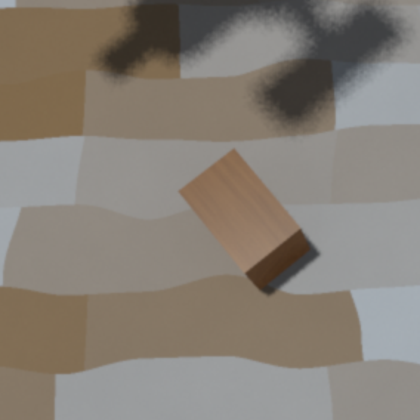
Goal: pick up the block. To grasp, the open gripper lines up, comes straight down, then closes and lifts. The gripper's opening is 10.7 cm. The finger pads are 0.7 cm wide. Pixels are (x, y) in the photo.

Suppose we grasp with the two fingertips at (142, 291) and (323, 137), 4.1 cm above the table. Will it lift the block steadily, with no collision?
Yes.
